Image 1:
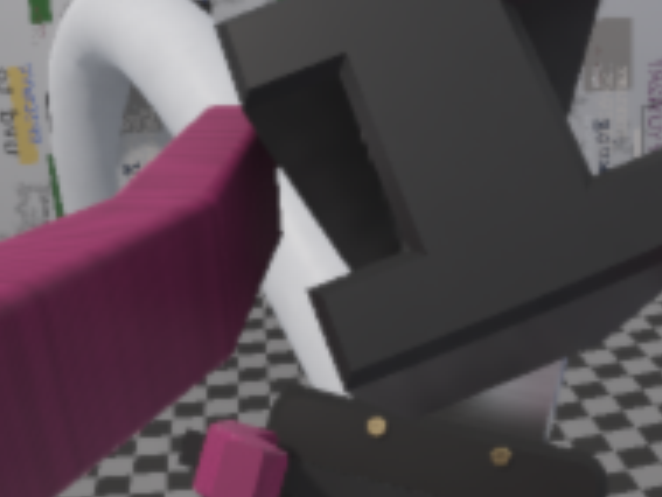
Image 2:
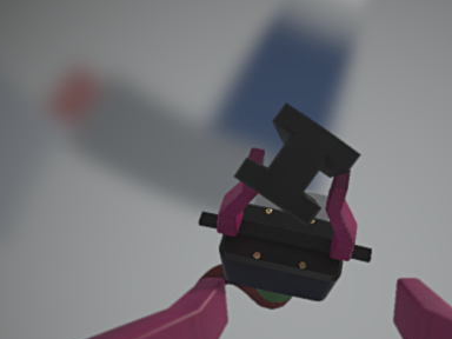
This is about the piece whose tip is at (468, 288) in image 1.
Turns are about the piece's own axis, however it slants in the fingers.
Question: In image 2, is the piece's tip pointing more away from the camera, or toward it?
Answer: toward

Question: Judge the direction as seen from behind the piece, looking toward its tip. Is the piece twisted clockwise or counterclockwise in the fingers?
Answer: counterclockwise
